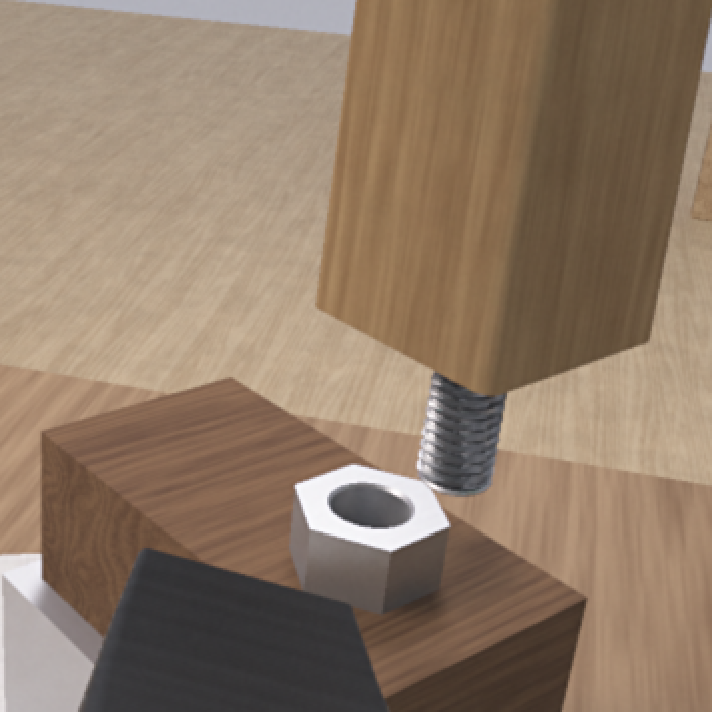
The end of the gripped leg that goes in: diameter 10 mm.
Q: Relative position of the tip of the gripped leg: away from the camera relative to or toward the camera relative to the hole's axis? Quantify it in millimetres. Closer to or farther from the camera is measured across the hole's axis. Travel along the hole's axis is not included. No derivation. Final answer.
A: 7.0 mm toward

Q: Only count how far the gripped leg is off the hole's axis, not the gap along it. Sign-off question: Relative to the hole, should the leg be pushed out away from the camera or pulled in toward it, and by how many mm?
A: Out away from the camera, 7.0 mm

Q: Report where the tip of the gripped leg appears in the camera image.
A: (454, 479)

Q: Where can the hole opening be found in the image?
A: (370, 505)

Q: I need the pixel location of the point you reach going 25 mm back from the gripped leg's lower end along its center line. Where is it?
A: (482, 305)

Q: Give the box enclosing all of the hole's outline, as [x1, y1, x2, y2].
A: [330, 484, 411, 527]

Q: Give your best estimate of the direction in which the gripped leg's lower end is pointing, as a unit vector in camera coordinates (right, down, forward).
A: [-0.04, 0.89, 0.46]

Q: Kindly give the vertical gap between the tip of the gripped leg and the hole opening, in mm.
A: 10.2

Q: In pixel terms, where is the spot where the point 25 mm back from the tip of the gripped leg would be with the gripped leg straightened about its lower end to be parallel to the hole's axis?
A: (482, 304)

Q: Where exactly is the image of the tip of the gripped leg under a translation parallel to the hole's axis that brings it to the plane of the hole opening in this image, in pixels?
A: (443, 543)
